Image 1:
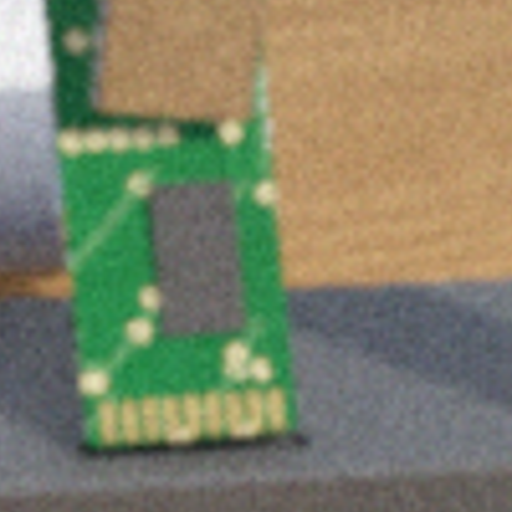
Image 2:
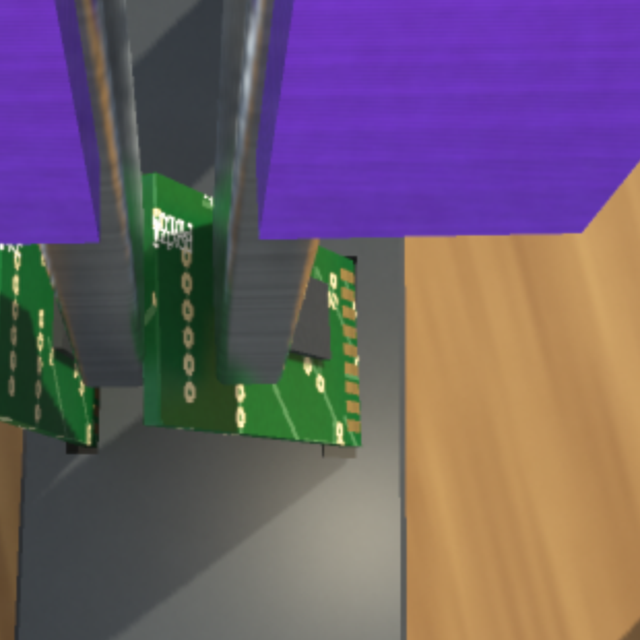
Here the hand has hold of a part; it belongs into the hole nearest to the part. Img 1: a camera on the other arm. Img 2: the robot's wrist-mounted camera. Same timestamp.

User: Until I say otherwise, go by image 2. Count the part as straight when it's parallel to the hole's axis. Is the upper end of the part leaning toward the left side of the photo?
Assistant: Yes

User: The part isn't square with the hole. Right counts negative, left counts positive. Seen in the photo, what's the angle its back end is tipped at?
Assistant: 21°

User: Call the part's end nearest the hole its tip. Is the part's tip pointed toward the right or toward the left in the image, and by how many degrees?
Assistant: Toward the right, 21°

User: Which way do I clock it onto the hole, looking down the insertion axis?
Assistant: Clockwise

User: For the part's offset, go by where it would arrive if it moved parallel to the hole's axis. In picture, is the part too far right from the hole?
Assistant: Yes

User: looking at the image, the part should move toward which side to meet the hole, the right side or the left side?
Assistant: the left side
